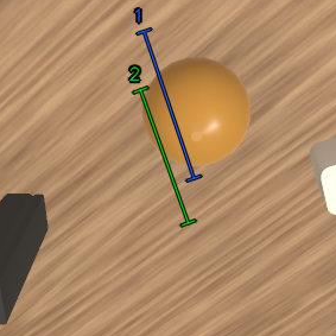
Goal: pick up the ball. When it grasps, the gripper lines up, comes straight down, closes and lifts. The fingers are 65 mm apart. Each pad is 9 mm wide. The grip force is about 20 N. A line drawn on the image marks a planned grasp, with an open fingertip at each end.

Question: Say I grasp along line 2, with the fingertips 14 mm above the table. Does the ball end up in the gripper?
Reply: No
